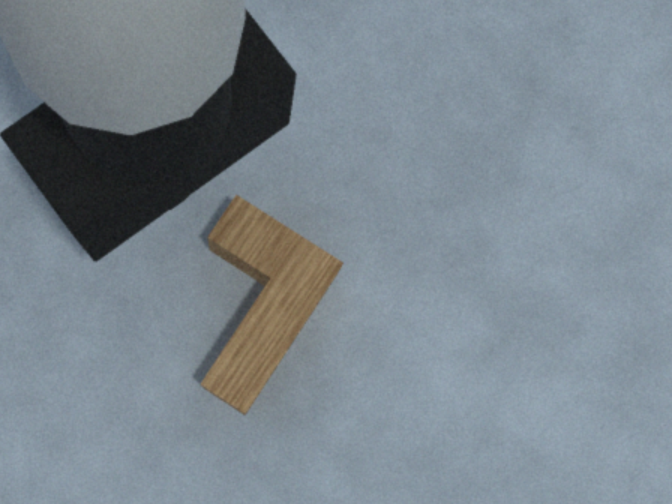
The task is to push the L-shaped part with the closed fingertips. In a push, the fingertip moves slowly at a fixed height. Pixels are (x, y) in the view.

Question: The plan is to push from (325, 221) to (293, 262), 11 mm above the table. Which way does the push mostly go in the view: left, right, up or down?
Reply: down

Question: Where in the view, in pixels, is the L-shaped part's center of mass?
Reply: (266, 301)

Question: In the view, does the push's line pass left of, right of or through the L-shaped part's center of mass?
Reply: Through it

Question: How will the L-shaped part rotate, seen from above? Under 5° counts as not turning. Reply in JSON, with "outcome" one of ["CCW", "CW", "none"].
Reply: {"outcome": "none"}
